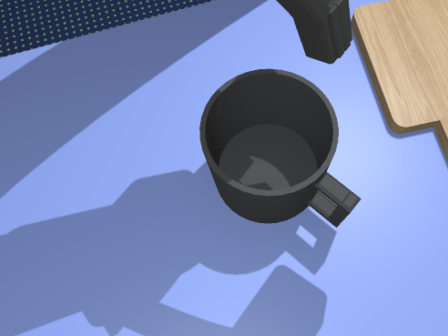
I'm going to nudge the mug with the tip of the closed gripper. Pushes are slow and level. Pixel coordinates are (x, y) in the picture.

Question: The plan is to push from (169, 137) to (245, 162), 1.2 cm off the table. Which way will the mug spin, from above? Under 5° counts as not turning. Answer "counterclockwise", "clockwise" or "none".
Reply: none
